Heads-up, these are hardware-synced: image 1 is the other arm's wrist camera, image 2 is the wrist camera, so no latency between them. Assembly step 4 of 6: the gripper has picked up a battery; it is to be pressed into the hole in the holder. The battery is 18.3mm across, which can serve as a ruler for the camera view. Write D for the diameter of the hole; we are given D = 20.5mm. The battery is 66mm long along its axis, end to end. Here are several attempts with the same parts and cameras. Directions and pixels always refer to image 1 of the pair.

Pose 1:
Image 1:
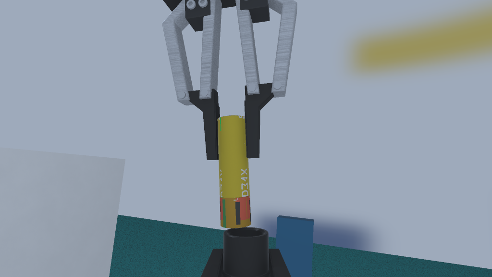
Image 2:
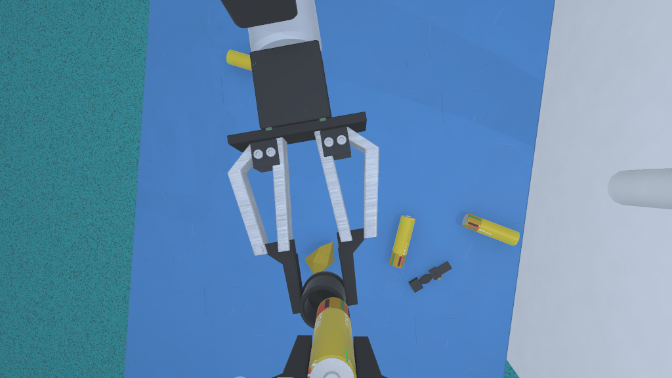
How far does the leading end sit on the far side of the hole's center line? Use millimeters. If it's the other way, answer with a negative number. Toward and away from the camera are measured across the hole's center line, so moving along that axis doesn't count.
3
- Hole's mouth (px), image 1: (245, 231)

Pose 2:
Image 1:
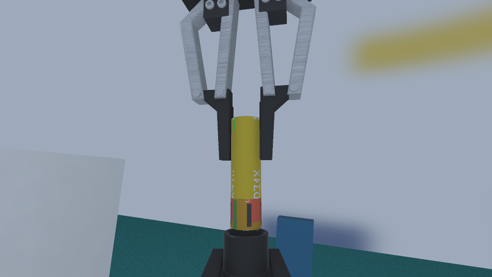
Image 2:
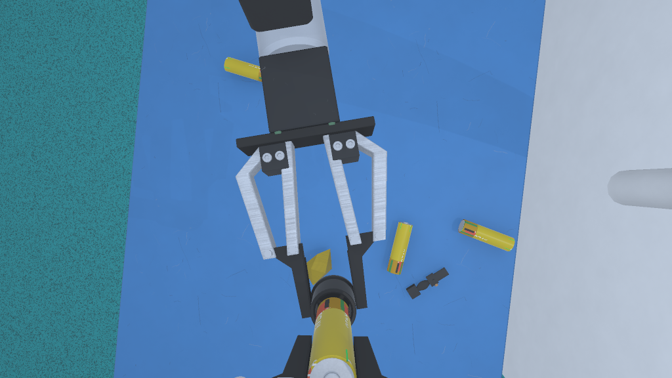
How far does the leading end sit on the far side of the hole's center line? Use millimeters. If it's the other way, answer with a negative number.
0
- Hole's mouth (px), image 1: (245, 231)

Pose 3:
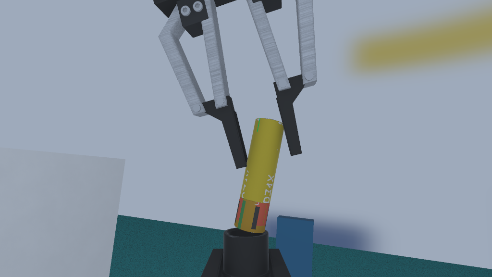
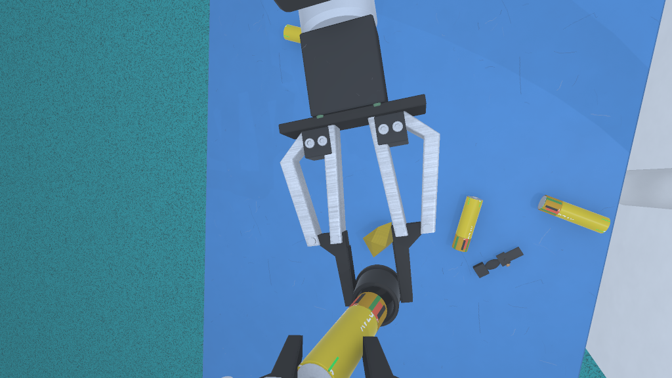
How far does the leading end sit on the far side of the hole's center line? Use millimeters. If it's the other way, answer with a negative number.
1
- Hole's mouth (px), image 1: (245, 231)
